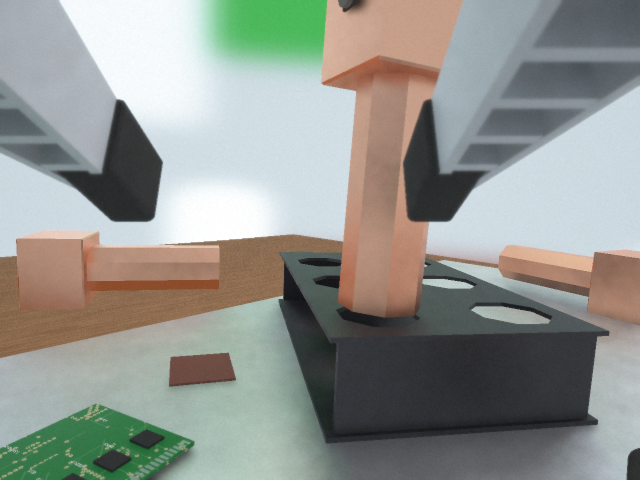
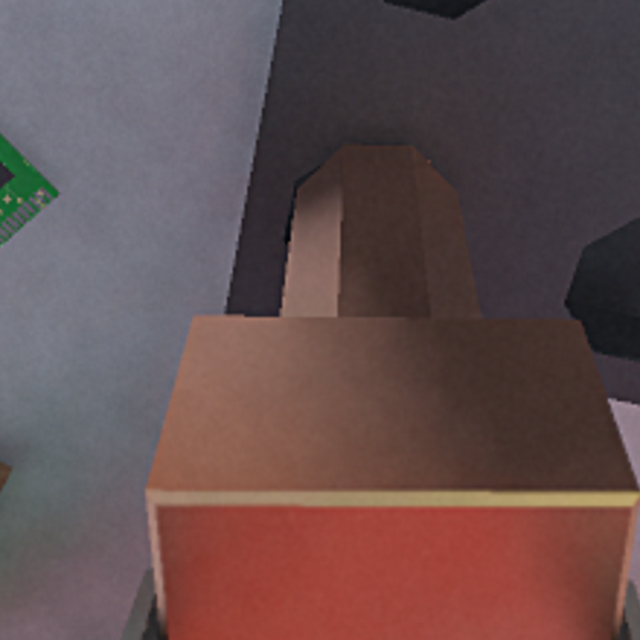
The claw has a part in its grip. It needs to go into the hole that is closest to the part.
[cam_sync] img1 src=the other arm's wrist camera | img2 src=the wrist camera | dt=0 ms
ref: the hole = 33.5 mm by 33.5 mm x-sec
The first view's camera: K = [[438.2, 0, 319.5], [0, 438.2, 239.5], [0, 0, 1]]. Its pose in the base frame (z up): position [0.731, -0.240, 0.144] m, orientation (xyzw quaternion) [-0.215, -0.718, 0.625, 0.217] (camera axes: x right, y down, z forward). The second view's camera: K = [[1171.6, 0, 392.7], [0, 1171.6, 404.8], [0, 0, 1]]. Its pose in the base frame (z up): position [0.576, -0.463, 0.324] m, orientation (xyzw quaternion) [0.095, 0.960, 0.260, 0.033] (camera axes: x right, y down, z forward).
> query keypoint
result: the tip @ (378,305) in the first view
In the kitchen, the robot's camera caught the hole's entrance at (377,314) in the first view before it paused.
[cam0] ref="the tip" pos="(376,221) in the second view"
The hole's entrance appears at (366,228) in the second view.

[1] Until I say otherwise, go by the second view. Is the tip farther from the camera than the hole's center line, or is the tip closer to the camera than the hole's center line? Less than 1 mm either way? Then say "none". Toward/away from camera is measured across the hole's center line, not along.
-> closer

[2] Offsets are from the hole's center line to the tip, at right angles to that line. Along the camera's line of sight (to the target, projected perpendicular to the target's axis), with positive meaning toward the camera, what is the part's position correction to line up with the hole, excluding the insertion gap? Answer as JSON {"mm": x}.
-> {"mm": -2.9}

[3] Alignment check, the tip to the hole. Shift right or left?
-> left

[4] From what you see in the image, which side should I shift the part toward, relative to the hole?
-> The left

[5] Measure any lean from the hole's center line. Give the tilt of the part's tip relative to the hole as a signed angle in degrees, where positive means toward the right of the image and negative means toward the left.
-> -2°

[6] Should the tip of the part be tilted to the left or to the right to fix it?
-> The tip should be tilted to the right.

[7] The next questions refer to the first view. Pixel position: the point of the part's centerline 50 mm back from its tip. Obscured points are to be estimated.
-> (390,190)

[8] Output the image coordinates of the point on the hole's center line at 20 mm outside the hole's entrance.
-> (380,268)

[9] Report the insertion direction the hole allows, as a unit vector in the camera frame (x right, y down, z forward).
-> [-0.04, 0.99, 0.12]

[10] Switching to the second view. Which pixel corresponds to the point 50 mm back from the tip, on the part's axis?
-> (380,331)

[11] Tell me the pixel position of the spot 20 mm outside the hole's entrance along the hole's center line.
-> (363,266)

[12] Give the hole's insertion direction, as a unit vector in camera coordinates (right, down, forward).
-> [0.01, -0.51, 0.86]

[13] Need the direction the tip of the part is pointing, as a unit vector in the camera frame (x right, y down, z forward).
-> [-0.02, -0.52, 0.86]

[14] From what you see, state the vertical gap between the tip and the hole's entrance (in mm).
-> 2.8 mm

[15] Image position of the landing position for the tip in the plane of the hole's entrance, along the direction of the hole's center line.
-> (377,216)

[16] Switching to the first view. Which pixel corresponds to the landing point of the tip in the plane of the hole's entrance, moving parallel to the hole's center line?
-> (378,311)
